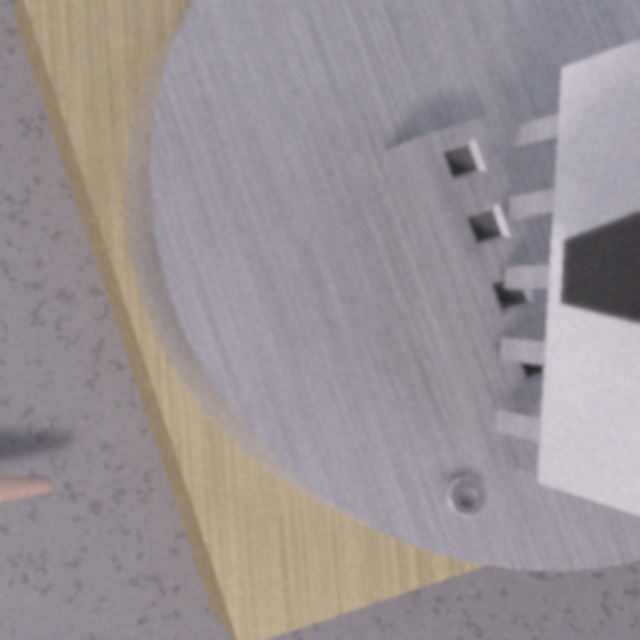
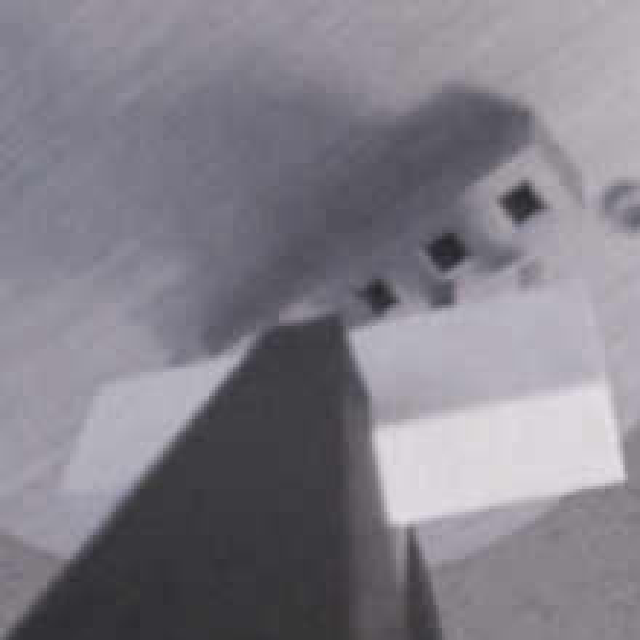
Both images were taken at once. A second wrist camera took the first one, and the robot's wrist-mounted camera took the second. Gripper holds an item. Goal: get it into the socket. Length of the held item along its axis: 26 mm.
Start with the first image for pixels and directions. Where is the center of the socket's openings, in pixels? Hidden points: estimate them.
(513, 292)
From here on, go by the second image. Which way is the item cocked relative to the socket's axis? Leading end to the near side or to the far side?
Far side
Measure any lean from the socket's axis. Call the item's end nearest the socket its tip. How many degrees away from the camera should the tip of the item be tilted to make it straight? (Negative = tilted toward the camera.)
-2°
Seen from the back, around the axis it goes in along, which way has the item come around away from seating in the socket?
Clockwise
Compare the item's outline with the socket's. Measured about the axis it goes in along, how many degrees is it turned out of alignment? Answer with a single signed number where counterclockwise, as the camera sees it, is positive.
-23 degrees
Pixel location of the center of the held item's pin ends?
(359, 313)
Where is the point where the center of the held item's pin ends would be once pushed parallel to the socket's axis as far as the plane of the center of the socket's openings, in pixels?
(360, 308)
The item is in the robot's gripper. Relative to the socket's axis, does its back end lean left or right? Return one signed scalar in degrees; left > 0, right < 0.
-2
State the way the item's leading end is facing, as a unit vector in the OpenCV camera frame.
[0.00, -0.58, 0.81]
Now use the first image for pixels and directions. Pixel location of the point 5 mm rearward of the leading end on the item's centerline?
(548, 277)
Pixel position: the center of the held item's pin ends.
(515, 278)
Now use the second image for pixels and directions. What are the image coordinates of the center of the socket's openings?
(375, 301)
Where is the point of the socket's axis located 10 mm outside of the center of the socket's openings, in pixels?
(366, 361)
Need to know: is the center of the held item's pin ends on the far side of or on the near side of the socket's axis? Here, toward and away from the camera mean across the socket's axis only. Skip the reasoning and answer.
Far side
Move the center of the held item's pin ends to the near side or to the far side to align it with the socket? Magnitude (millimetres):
0.9 mm to the near side
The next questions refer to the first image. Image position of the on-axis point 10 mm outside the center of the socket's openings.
(580, 288)
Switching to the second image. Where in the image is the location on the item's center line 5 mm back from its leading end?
(356, 341)
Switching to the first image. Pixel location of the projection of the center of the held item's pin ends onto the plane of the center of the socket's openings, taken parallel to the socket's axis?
(510, 279)
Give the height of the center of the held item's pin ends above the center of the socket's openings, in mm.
0.9
